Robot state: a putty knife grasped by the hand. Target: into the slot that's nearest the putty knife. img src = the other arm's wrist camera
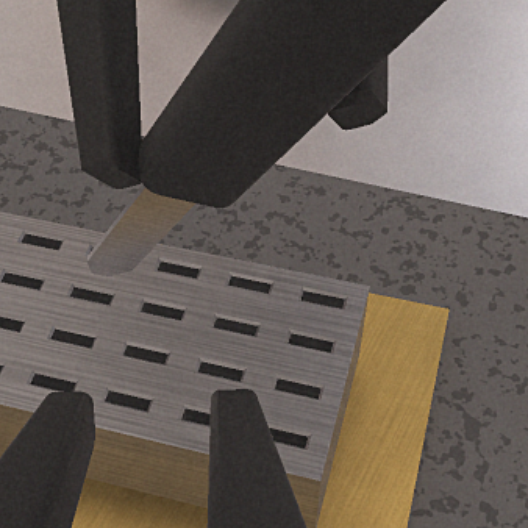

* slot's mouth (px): (127, 399)
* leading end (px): (101, 273)
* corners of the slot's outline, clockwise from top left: (108, 389), (150, 398), (146, 409), (104, 399)
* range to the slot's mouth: 26.5 cm
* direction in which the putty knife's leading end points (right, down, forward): [-0.39, 0.21, 0.90]
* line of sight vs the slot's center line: 30.5°
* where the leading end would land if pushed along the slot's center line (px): (131, 389)
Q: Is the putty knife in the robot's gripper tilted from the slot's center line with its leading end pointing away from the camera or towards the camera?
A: away
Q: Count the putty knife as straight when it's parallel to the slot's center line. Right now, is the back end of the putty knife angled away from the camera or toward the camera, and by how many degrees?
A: Toward the camera, 24.6 degrees
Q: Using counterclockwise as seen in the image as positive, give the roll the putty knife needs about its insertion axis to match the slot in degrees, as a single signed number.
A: -15.7
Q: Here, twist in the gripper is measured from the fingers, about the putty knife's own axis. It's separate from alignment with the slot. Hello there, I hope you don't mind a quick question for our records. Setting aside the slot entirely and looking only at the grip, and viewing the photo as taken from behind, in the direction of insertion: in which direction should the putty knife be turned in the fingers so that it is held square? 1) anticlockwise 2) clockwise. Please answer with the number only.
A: 1
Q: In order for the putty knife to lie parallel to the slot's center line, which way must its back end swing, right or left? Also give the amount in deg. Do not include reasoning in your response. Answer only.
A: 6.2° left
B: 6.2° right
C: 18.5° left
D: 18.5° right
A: C
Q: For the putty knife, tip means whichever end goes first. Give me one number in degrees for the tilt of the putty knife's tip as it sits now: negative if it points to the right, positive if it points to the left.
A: +18.5°
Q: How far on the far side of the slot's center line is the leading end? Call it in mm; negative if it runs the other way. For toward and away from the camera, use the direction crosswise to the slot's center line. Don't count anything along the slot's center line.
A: +2.9
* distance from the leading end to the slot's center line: 3.4 mm
